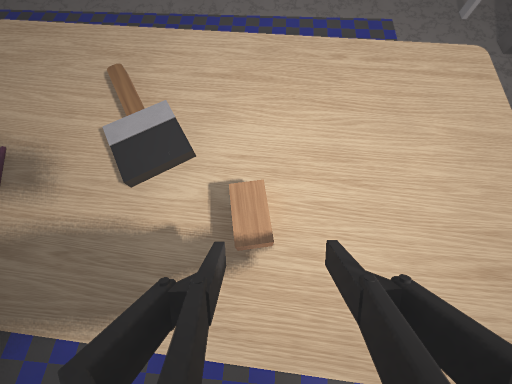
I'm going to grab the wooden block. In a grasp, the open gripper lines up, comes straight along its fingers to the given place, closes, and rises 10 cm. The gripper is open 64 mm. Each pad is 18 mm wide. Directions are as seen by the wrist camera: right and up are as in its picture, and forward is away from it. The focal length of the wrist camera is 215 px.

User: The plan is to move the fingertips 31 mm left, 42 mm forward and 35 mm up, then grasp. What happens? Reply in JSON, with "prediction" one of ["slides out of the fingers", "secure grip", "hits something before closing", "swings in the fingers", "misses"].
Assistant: {"prediction": "secure grip"}

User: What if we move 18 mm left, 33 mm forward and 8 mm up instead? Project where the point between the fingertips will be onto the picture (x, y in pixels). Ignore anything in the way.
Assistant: [249, 231]

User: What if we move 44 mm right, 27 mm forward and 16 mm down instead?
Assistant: [330, 264]

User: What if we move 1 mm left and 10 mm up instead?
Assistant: [274, 237]

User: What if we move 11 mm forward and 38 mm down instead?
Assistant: [274, 303]
